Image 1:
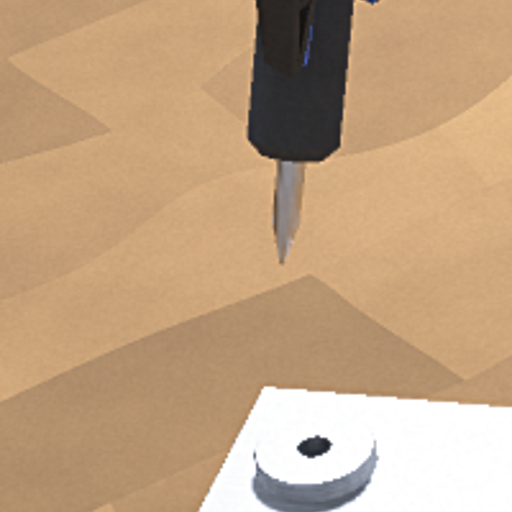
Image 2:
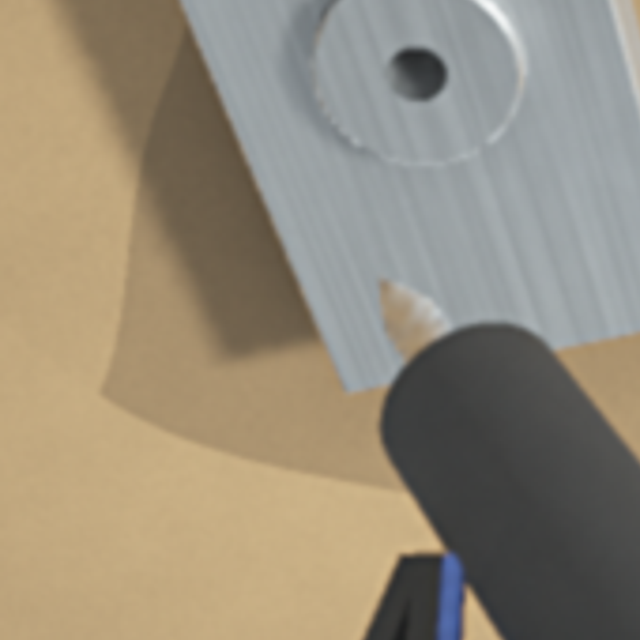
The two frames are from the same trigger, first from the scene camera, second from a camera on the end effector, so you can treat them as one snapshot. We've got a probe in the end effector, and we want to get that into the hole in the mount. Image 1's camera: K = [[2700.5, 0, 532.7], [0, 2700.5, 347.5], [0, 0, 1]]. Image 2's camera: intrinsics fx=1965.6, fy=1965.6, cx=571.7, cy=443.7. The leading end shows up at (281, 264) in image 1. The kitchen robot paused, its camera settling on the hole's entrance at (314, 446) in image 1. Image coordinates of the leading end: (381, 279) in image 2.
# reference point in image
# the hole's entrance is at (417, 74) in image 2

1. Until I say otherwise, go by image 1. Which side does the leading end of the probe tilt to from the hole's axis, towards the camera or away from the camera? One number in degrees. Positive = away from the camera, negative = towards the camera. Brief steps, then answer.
If it were straight, the probe would be seen about 57° from end-on
It's seen about 78° from end-on
Its tail end leans 78 - 57 = 21° away from the camera, so its leading end points towards the camera
=> -21
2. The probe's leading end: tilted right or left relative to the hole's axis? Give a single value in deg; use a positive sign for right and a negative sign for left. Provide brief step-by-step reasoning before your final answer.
Leading end at (281, 264)
20 mm back along its center line: (295, 123)
If it were straight, that would be at (262, 142)
The difference has a component of 35.5 px right
At about 7.31 px/mm, that's 35.5 / 7.31 = 4.9 mm
Its tail end leans asin(4.9 / 20) = 14° that way, so its leading end points left
=> -14
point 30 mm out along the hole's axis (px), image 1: (287, 278)
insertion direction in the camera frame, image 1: [0.08, 0.81, 0.58]
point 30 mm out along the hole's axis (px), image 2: (385, 268)
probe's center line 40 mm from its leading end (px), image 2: (620, 618)
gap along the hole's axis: 32.3 mm
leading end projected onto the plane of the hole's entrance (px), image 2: (416, 68)
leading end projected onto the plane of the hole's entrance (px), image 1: (311, 446)
